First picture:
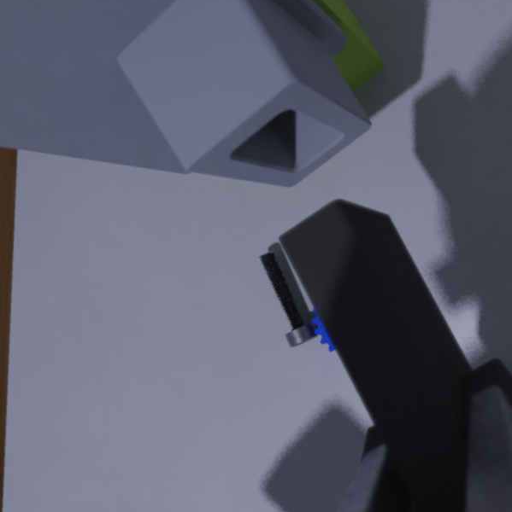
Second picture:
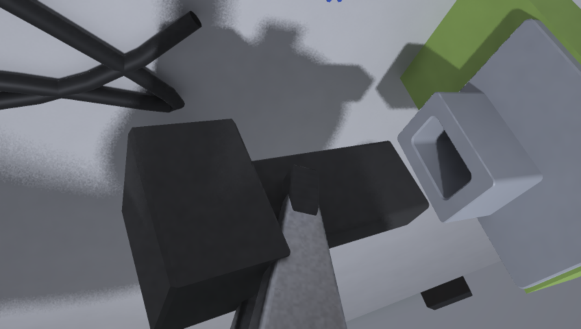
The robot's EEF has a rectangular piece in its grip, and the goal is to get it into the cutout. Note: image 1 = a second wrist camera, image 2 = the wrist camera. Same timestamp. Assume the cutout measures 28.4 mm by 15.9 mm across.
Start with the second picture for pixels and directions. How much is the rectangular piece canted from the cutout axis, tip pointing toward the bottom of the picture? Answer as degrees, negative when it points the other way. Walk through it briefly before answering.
Tip at [396, 182]
50 mm back along its center line: [269, 211]
If it were straight, that would be at [262, 197]
The difference has a component of 14.1 px toward the bottom of the picture
At about 3.49 px/mm, that's 14.1 / 3.49 = 4.0 mm
Its back end leans asin(4.0 / 50) = 5° that way, so its tip points toward the top of the picture
Answer: -5

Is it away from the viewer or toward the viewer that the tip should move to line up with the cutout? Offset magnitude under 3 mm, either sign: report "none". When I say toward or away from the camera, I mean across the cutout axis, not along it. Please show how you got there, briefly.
The second picture: tip at [396, 182], cutout at [438, 157]
The first picture: tip at [339, 226], cutout at [293, 145]
Let g be the gap along the axis, d the offset away from the second picture's camera, and s the offset downward in the second picture
s ≈ 7.5 mm
In the second picture it looks 14.3 mm out along the axis: 0.7 g + 0.72 d - 0.02 s = 14.3
In the first picture it looks -0.7 mm across the axis (right is positive): 0.98 d + 0.17 s = -0.7
Solving: g = 22.7 mm, d = -2.0 mm
Answer: none

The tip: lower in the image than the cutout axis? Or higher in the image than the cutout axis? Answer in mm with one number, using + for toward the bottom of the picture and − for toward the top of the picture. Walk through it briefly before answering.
Tip at [396, 182], cutout at [438, 157]
Gap along the axis ≈ 22.9 mm
Pushed straight in, it lands at [445, 177]
Its miss has a component of 20.1 px toward the bottom of the picture
Scale that way ≈ 2.68 px/mm
Offset = 20.1 / 2.68 = 7.5 mm
Answer: 7.5

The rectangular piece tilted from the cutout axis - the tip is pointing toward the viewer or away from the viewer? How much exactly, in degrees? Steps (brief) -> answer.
If it were straight, the rectangular piece would be seen about 50° from end-on
It's seen about 46° from end-on
Its back end leans 50 - 46 = 4° toward the viewer, so its tip points away from the viewer
Answer: 4 degrees away
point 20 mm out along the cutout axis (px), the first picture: [339, 220]
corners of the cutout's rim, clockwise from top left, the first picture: [228, 156], [286, 109], [345, 136], [297, 172]
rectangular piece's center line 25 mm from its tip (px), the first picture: [394, 330]
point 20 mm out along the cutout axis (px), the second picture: [397, 161]
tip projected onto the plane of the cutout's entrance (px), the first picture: [282, 133]
